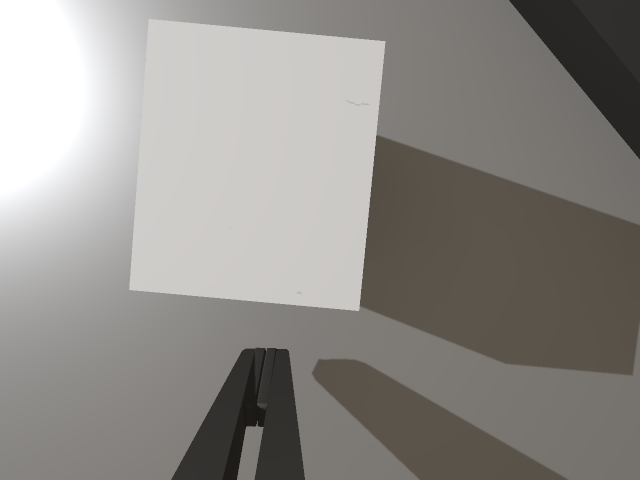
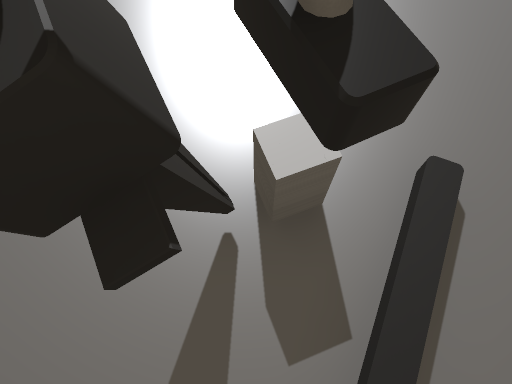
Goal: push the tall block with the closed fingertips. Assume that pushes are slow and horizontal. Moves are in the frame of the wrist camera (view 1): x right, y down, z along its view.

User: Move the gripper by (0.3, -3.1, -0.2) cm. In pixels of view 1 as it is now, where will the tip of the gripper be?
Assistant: (279, 221)

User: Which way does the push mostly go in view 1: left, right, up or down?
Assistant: up

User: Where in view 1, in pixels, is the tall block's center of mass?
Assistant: (276, 182)

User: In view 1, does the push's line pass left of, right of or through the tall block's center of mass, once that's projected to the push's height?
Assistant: Through it

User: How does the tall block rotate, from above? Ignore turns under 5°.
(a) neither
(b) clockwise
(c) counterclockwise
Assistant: a
